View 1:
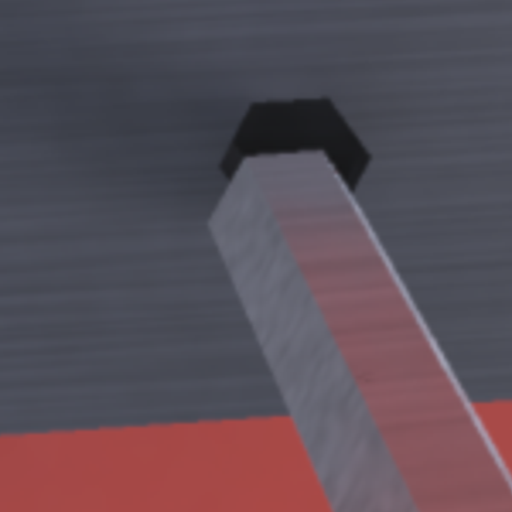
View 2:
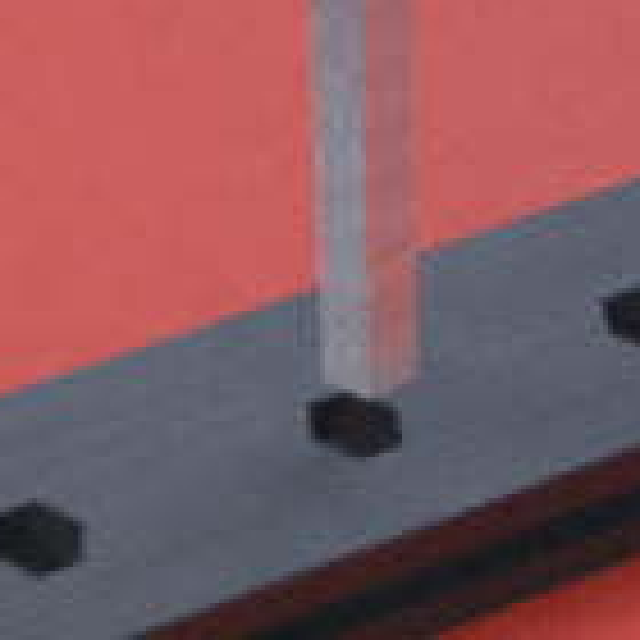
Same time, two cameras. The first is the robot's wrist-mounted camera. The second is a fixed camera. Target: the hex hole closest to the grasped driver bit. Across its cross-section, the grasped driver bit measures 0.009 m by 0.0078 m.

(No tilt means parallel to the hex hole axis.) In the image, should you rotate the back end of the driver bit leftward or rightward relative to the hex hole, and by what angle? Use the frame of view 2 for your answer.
Rightward, 9°
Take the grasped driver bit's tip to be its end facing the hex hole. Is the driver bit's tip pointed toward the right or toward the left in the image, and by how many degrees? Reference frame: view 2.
Toward the right, 9°
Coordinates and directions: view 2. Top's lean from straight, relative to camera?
10° toward the camera.
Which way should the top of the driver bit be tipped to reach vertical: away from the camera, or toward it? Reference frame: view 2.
away
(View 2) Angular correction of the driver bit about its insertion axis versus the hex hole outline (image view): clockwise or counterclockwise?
counterclockwise
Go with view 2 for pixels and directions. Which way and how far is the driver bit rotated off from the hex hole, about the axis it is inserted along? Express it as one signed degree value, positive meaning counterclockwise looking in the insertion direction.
-4°
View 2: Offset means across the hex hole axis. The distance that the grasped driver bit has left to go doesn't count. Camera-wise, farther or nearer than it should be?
Farther
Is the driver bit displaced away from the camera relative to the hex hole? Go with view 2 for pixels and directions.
Yes
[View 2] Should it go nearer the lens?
Yes
